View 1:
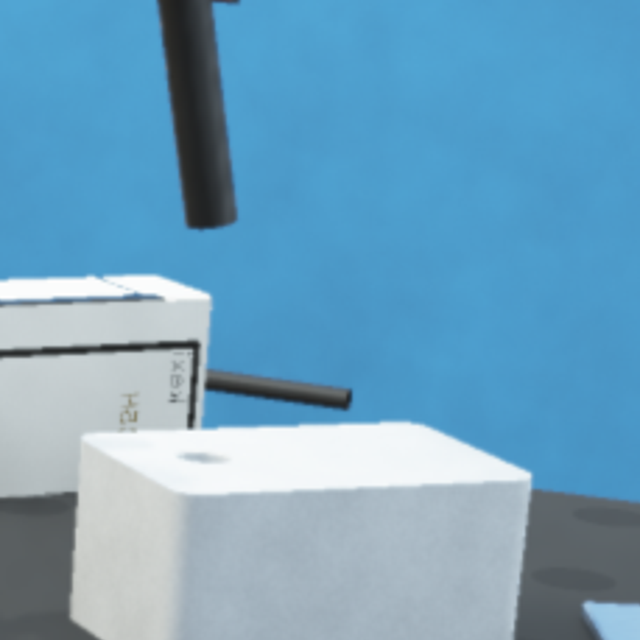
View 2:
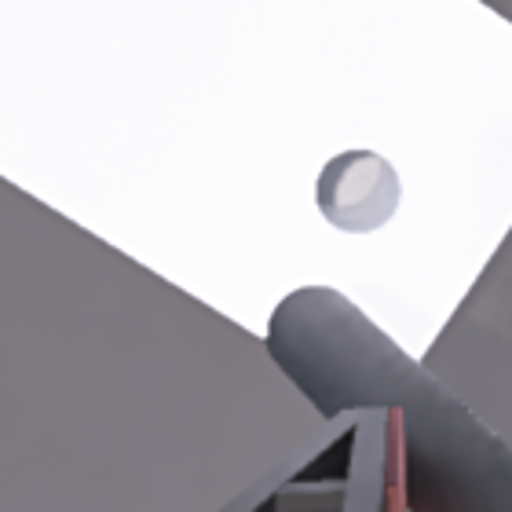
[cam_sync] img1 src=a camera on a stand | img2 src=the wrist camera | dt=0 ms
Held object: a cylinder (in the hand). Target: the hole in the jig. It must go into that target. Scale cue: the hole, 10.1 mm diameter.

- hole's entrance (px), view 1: (204, 456)
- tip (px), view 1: (211, 221)
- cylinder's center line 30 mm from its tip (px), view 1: (190, 52)
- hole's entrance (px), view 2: (358, 191)
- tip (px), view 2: (312, 329)
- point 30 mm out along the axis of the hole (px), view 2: (392, 237)
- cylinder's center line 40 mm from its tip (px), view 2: (459, 479)
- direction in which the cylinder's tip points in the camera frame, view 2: [-0.42, -0.27, 0.87]
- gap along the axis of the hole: 40 mm
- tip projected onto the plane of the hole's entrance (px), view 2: (278, 255)
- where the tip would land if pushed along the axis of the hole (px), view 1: (194, 441)

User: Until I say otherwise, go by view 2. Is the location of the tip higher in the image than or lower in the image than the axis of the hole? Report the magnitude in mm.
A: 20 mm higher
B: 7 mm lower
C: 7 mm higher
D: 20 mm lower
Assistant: B

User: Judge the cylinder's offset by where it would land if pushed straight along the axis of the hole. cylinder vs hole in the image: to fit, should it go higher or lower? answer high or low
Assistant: high

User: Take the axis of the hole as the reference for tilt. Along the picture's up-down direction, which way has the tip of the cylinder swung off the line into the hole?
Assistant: Upward

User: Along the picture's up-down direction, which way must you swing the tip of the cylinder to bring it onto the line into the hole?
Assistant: Downward

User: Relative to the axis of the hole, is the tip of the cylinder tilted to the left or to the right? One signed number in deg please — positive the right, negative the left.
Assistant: -12

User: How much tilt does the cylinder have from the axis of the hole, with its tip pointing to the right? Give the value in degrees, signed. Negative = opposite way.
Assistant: -12

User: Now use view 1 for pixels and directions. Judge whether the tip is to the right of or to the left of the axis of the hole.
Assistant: left

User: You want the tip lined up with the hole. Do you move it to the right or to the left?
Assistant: right
